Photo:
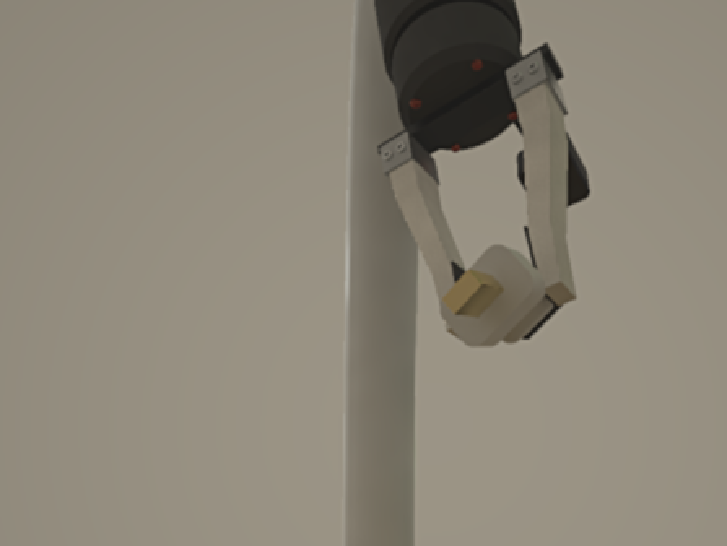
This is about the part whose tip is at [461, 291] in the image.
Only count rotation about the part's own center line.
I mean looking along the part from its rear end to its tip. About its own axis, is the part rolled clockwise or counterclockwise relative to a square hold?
Clockwise
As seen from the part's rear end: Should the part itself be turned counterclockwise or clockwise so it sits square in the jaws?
Counterclockwise
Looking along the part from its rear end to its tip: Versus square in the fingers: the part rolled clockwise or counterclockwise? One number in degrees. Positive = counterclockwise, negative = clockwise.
-23
